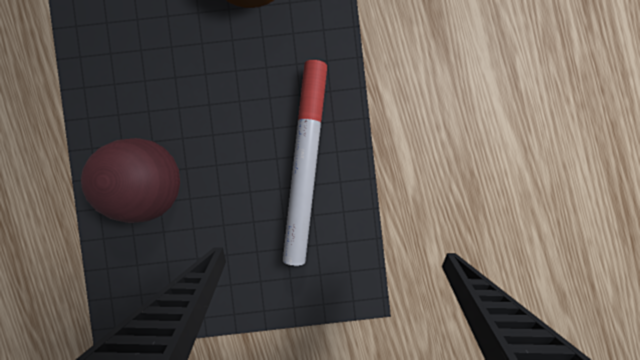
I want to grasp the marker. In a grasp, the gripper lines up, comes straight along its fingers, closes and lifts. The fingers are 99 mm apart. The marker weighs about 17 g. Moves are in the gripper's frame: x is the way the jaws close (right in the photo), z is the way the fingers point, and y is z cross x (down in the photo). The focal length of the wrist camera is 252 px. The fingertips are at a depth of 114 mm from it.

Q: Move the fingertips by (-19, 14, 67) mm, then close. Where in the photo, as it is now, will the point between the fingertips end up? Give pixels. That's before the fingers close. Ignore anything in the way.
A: (302, 196)

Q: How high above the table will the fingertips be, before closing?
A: 10 mm

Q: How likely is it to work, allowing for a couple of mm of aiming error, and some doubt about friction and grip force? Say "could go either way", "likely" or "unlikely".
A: likely
